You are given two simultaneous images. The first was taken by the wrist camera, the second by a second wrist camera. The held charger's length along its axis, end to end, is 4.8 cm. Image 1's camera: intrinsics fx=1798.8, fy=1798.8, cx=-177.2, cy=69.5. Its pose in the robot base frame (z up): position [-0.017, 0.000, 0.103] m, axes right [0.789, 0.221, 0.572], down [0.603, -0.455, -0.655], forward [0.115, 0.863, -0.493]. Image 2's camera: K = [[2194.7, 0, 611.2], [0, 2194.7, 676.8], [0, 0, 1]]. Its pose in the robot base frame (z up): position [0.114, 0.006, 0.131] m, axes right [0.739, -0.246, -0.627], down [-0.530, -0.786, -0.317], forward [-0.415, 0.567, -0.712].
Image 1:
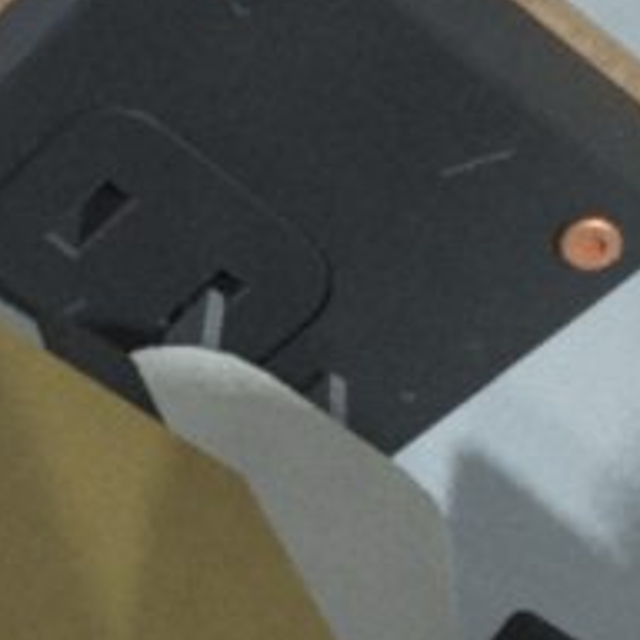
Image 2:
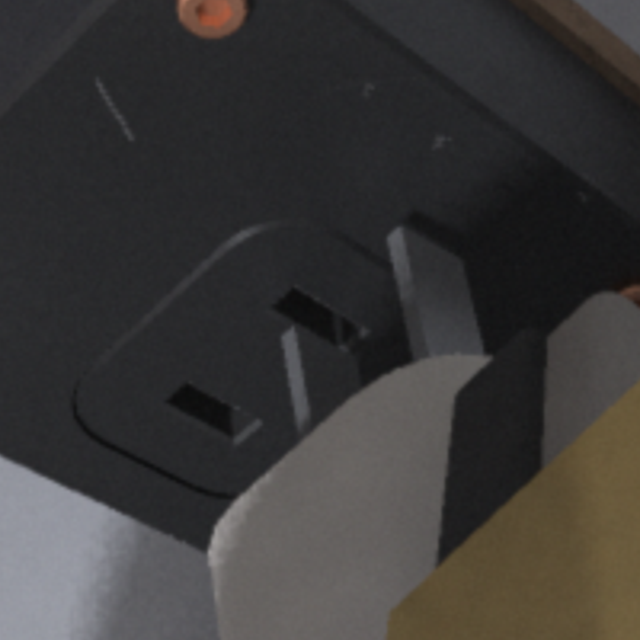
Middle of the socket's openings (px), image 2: (263, 368)
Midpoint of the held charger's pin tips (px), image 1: (254, 355)
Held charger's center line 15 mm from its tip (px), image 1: (244, 462)
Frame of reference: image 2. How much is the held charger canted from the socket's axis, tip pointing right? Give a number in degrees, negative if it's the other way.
+2
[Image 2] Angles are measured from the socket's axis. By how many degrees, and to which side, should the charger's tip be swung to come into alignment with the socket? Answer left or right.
2 degrees, left
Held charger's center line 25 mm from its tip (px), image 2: (421, 546)
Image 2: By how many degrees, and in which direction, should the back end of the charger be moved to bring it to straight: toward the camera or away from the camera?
2°, toward the camera
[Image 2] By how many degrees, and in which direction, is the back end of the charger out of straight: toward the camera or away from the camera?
2°, away from the camera
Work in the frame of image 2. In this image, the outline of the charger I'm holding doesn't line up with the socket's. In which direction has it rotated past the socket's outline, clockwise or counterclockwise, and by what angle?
Counterclockwise, 4°.
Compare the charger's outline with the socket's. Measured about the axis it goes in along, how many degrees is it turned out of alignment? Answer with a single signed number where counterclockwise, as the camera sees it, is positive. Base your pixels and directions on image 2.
+4 degrees
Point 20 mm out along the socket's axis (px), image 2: (305, 556)
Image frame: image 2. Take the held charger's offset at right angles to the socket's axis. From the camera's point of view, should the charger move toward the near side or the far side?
Toward the far side.
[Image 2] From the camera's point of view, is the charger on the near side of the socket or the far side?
The near side.
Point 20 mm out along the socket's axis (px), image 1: (130, 403)
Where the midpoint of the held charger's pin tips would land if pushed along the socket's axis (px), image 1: (255, 341)
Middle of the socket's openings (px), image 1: (147, 261)
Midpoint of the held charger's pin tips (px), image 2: (370, 295)
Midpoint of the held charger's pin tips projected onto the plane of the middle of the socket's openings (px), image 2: (365, 277)
